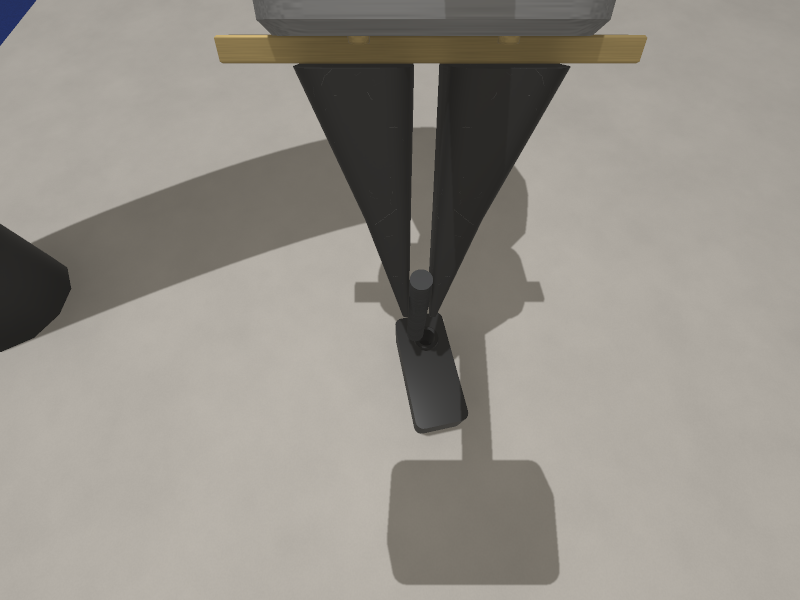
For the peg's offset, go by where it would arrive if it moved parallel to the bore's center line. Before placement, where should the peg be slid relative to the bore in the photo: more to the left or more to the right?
It should be slid more to the right.
